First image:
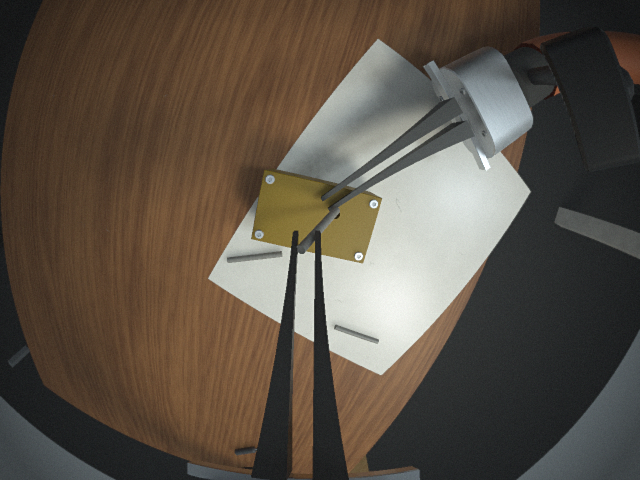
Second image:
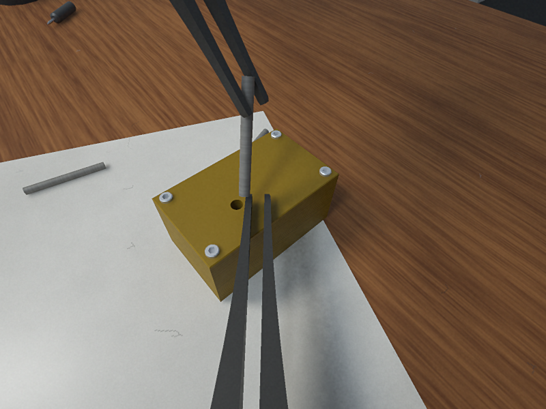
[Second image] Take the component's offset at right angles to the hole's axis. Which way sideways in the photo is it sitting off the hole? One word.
right
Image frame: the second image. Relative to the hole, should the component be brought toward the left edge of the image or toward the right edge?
It should be brought toward the left edge.
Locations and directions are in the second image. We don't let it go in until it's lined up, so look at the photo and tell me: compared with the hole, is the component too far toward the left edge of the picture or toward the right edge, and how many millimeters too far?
Toward the right edge, 4 mm
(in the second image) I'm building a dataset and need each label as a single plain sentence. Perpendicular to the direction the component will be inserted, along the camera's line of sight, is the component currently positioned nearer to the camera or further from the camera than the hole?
It is positioned nearer to the camera.
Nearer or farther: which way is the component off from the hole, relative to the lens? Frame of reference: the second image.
Nearer
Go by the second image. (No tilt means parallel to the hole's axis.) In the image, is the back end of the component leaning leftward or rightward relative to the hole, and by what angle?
Rightward, 6.8°
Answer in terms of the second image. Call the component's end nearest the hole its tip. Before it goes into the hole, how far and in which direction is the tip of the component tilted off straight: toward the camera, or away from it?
29.3° toward the camera
